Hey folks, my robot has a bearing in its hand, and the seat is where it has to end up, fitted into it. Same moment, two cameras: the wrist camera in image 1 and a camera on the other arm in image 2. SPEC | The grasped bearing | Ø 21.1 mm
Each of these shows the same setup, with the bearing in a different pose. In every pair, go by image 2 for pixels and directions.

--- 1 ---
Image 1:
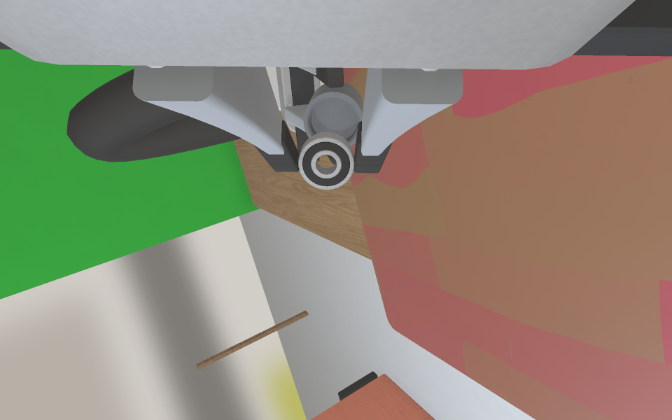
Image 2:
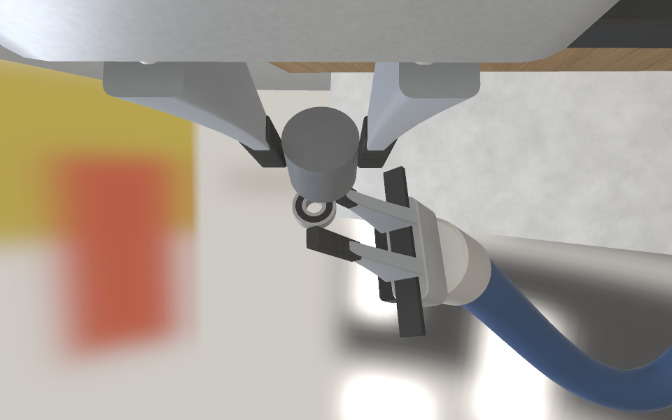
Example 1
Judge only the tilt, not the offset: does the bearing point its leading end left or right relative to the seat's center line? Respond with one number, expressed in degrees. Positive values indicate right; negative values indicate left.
0
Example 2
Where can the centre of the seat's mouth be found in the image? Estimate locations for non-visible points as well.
[323, 172]
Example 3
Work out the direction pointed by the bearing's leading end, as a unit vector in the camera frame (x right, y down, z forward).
[0.00, -0.37, -0.93]
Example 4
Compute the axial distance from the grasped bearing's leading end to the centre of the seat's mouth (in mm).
29 mm

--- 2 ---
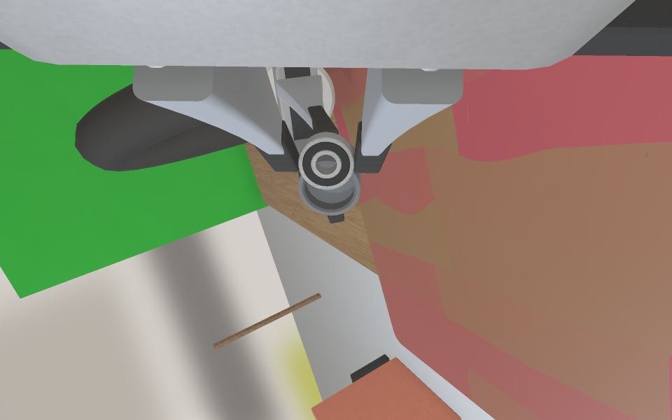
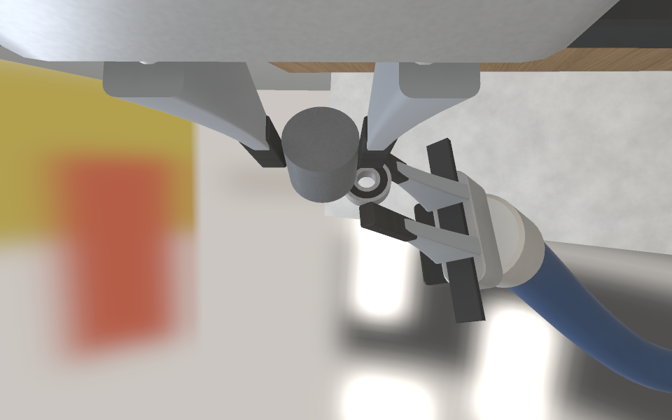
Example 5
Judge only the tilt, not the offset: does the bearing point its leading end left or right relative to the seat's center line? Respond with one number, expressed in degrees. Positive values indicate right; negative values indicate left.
-3
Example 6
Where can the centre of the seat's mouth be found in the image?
[323, 172]
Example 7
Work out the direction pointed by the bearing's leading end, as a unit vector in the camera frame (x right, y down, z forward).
[-0.06, -0.34, -0.94]
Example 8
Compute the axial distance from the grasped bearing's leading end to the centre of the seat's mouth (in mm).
8 mm
